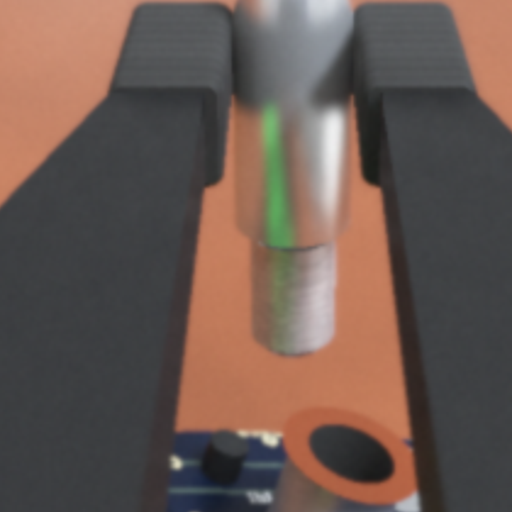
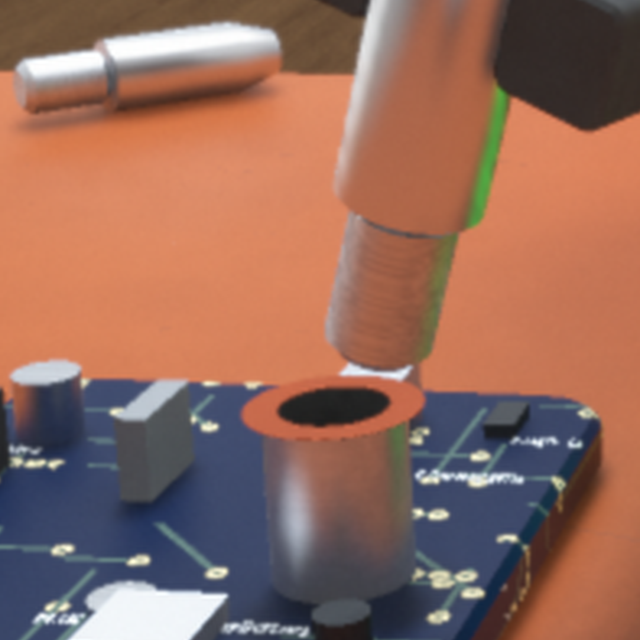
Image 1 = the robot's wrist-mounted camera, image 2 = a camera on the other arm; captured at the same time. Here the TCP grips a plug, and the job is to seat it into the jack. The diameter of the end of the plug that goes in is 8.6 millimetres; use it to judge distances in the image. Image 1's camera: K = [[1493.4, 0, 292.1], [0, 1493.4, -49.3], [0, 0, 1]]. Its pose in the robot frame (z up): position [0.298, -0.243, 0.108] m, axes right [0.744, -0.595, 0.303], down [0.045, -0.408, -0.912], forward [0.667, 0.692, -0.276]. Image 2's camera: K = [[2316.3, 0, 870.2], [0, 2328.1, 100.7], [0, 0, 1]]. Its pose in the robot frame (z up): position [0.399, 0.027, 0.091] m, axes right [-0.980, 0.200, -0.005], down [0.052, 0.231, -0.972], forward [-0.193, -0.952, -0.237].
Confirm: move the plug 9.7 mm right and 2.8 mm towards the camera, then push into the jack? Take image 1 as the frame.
No. Tilt the plug's rear end 17° right and 4° away from the camera, pivoting on its leading end. Then make that move, and push it straight in.
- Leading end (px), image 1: (292, 341)
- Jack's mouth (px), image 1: (351, 453)
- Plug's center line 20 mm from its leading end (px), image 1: (292, 165)
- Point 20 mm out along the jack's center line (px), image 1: (415, 288)
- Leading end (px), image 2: (375, 352)
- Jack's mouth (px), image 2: (334, 406)
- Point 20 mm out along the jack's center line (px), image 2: (319, 176)
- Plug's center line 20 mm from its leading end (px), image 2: (425, 127)
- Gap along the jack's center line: 7.8 mm
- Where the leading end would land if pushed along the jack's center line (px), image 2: (381, 444)
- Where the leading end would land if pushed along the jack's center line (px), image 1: (270, 403)
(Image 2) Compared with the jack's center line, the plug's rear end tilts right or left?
Right
